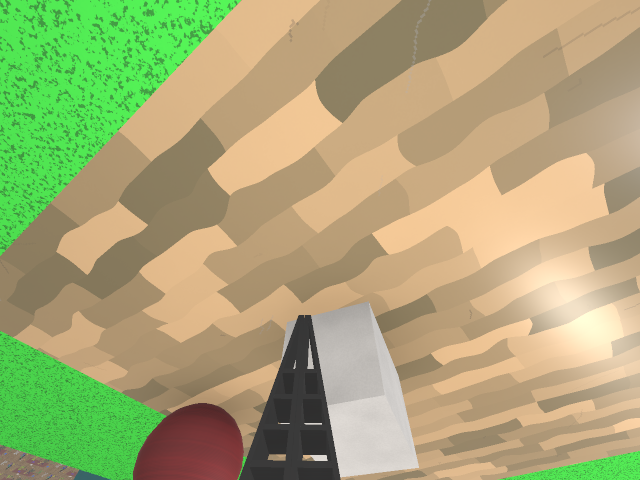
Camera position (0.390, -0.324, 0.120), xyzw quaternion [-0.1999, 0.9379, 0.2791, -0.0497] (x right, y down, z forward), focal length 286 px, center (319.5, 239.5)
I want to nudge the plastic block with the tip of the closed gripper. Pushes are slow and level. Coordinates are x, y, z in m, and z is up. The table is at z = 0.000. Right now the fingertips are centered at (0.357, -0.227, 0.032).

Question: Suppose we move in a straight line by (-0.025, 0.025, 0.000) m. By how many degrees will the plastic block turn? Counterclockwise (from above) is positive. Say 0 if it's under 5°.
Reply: 0

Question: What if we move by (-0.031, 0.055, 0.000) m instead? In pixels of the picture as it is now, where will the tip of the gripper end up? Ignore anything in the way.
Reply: (320, 398)
